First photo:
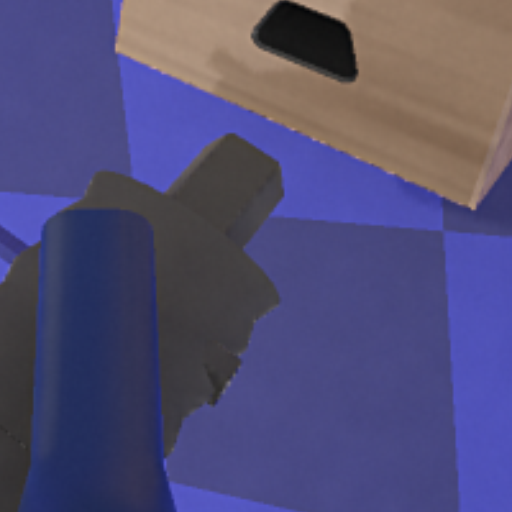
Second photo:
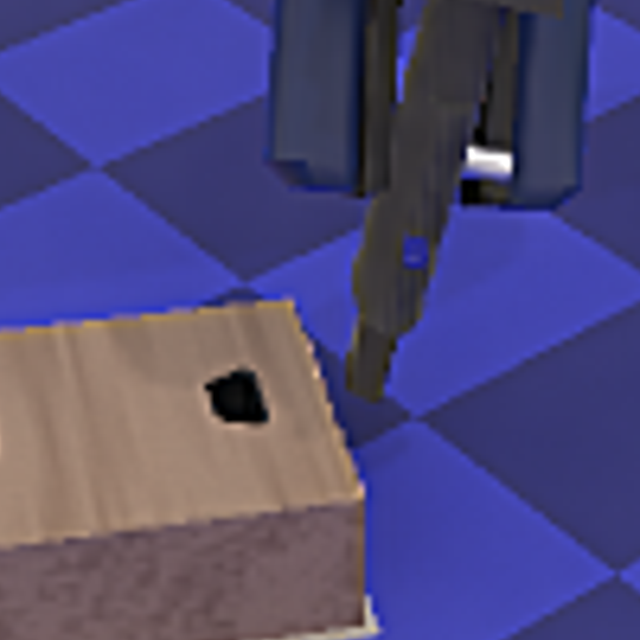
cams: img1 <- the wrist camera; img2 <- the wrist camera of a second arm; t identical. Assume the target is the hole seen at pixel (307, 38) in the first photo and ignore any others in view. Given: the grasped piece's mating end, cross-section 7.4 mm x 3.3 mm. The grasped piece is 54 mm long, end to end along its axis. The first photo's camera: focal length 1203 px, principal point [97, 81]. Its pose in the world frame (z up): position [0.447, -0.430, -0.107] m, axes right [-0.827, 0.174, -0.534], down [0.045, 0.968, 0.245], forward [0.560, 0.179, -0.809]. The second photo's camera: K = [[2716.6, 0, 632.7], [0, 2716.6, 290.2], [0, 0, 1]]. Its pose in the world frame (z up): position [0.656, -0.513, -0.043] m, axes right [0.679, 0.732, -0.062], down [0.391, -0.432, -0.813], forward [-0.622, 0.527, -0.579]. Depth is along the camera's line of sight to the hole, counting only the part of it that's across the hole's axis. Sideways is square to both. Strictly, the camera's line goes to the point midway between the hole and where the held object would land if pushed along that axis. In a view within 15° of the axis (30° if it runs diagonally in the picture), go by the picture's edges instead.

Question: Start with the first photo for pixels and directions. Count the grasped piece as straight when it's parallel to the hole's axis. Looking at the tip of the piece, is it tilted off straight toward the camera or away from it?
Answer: Toward

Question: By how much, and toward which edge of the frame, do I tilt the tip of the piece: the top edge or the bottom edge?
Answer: 7° toward the bottom edge

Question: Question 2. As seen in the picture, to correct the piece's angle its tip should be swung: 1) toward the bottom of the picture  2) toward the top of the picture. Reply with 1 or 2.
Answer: 1

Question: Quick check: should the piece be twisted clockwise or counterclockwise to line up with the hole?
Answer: counterclockwise

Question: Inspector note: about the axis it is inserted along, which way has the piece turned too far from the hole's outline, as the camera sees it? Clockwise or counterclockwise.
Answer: clockwise

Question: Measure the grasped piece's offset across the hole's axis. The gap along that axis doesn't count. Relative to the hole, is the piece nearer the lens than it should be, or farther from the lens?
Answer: Farther

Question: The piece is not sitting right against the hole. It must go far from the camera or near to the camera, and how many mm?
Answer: Near to the camera, by 10.4 mm.
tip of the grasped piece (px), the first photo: [250, 159]
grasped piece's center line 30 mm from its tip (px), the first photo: [19, 434]
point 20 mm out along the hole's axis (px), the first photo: [170, 146]
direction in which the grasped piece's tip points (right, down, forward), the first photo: [0.57, -0.54, 0.62]
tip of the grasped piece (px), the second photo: [361, 380]
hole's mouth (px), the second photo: [236, 398]
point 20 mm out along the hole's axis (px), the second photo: [233, 208]
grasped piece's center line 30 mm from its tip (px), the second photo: [442, 89]
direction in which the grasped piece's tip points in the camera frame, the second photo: [-0.28, 0.84, 0.47]
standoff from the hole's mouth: 1.5 mm
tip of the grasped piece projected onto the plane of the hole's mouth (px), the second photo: [361, 394]
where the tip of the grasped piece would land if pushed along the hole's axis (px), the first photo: [259, 151]

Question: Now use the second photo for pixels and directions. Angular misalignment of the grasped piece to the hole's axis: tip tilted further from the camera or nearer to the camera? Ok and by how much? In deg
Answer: nearer, 3°

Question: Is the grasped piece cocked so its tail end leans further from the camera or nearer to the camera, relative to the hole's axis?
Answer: further
